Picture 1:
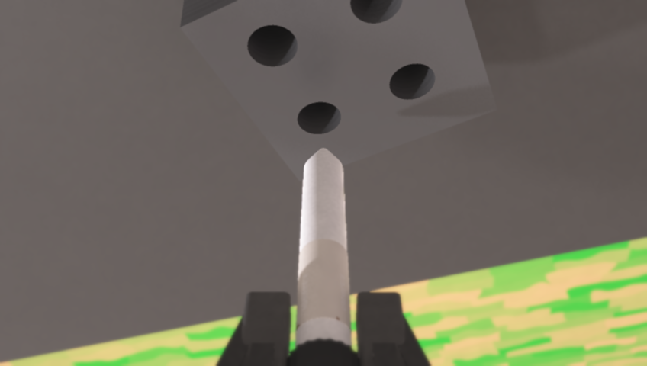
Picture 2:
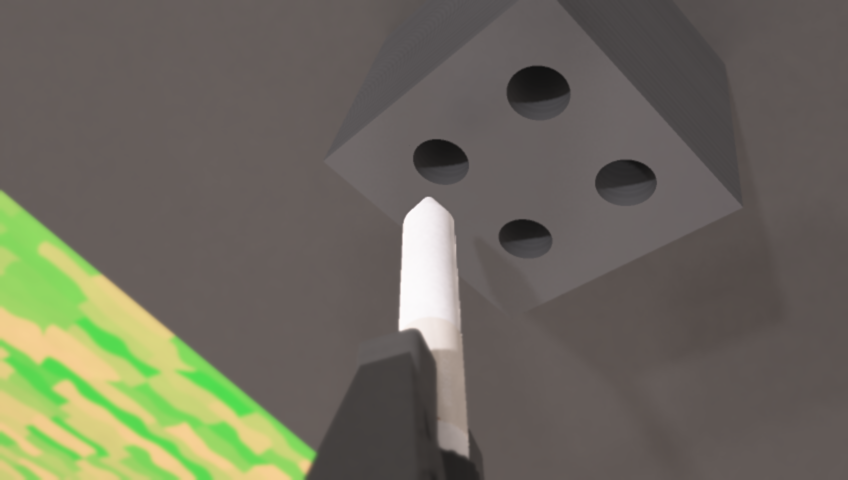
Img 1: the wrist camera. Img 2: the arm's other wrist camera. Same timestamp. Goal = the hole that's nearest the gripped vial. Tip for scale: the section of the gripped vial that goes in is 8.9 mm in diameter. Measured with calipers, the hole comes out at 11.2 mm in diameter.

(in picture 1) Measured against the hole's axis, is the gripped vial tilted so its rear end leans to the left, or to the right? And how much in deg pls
left, 3 degrees
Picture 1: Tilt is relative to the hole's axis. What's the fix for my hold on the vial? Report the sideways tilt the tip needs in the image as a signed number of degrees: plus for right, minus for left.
-3°
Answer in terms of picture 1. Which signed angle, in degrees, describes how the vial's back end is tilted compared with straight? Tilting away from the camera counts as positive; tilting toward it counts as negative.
-15°
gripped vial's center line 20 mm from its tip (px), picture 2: [429, 266]
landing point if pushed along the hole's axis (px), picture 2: [441, 162]
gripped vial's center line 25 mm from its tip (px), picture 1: [323, 215]
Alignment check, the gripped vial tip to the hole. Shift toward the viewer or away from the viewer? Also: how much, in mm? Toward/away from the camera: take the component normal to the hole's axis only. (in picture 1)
0 mm
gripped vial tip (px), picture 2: [428, 202]
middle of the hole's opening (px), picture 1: [319, 118]
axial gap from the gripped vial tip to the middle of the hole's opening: 12 mm
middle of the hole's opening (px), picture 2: [440, 162]
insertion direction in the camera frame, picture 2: [0.21, -0.68, 0.70]
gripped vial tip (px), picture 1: [323, 152]
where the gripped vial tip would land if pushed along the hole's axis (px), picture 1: [319, 118]
